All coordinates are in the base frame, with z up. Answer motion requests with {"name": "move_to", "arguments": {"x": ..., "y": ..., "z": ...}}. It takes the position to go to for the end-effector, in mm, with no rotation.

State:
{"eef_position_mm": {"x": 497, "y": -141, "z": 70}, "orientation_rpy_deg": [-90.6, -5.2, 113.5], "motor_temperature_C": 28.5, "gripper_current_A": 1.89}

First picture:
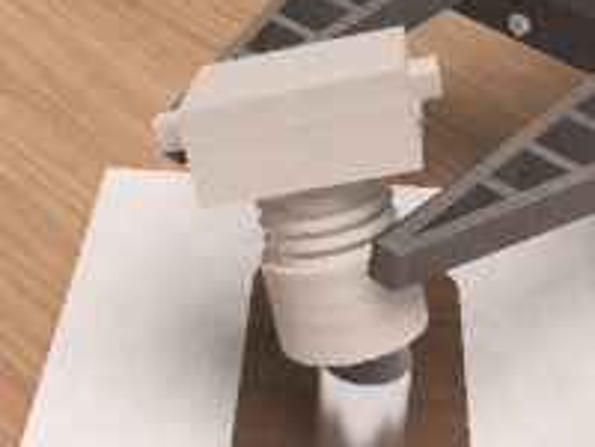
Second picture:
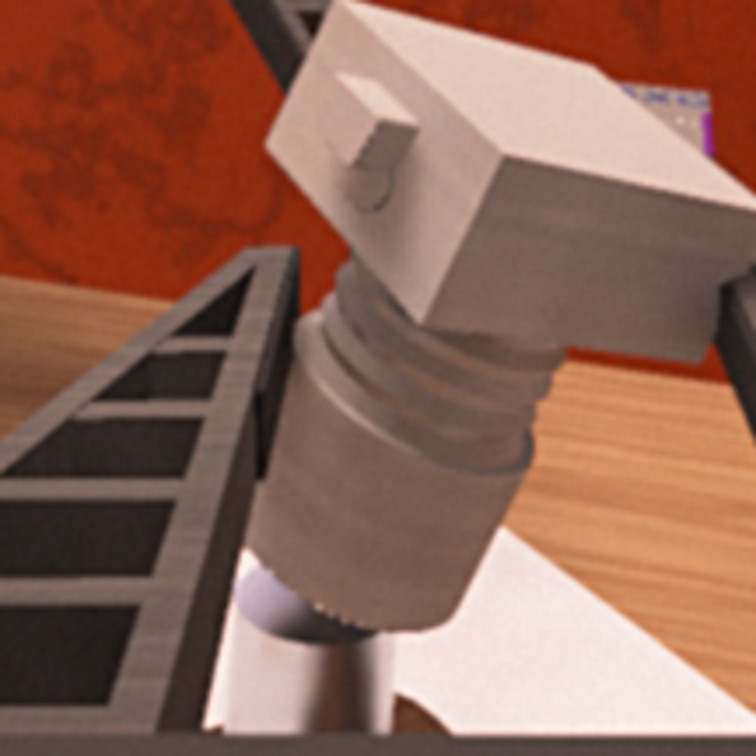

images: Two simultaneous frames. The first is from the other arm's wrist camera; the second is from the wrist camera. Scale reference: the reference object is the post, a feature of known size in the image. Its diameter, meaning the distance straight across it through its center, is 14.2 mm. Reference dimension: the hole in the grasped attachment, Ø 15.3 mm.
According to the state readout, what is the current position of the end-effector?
{"x": 497, "y": -141, "z": 70}
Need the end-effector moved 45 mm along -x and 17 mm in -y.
{"name": "move_to", "arguments": {"x": 452, "y": -158, "z": 70}}
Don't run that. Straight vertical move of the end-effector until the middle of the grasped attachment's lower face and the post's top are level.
{"name": "move_to", "arguments": {"x": 497, "y": -141, "z": 65}}
